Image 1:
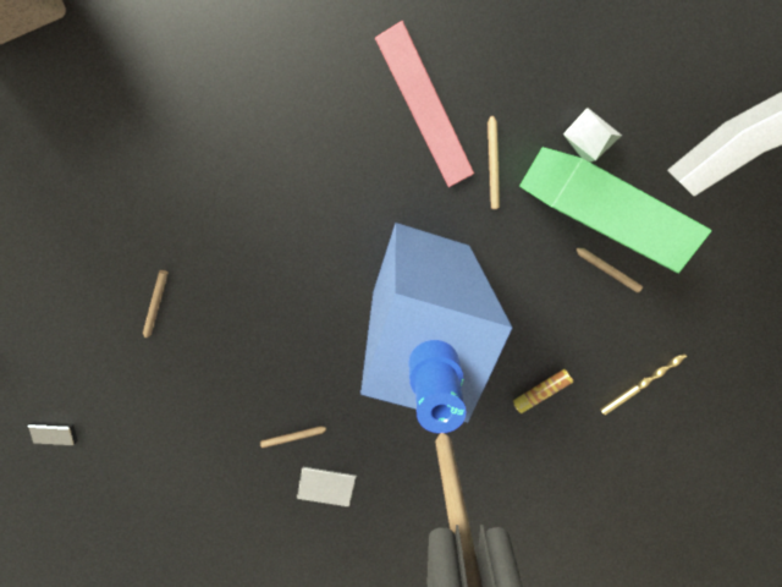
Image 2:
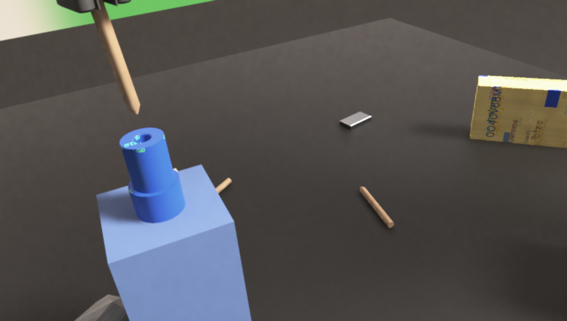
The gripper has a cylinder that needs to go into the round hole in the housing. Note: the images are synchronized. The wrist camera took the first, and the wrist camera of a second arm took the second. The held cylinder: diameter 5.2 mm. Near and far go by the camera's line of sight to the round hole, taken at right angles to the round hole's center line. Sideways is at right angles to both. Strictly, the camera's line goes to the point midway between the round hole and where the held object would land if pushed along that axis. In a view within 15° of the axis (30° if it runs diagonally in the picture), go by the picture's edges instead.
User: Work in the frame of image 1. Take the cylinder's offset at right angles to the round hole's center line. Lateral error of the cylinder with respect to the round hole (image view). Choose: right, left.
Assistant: Left
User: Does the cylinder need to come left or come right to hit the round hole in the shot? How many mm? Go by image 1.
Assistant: Right, 1 mm
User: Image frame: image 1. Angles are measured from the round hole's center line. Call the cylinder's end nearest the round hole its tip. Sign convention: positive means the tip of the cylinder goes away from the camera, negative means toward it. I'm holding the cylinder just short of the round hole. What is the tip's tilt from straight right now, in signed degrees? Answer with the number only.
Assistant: -5
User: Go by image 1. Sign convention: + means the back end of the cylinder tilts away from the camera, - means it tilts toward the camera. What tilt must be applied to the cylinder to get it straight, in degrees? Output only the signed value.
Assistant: -5
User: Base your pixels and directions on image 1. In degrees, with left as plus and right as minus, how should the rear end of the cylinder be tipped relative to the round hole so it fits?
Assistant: +2°
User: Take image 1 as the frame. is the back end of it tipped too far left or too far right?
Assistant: right
